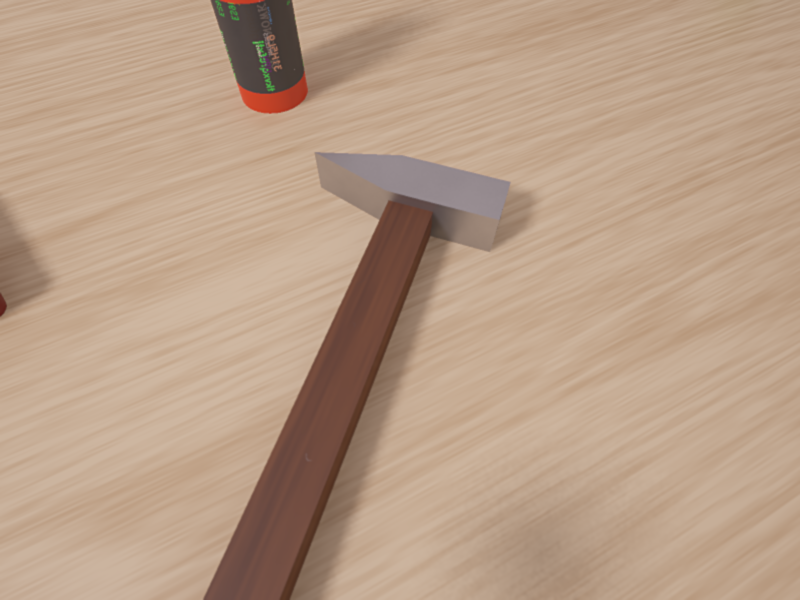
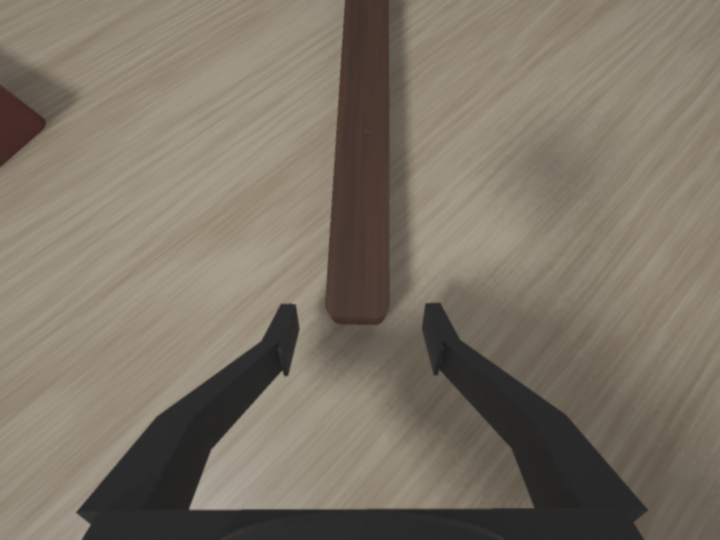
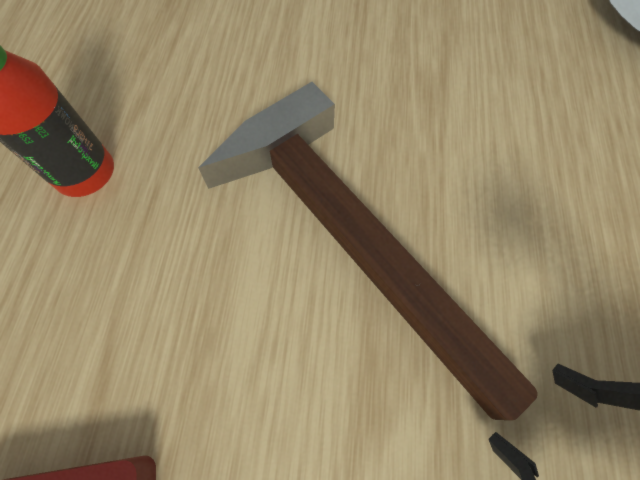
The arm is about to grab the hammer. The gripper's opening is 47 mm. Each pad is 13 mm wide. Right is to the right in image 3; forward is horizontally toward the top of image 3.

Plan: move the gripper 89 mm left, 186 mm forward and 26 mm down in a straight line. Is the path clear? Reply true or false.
false
